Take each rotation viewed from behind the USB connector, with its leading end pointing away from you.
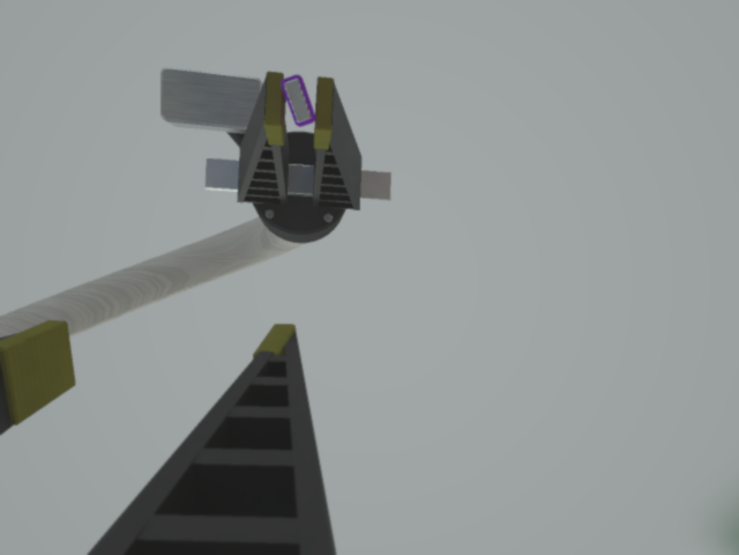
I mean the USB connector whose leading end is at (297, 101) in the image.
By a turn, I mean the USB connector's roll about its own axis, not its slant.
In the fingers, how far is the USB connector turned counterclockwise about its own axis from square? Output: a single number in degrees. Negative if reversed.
-23
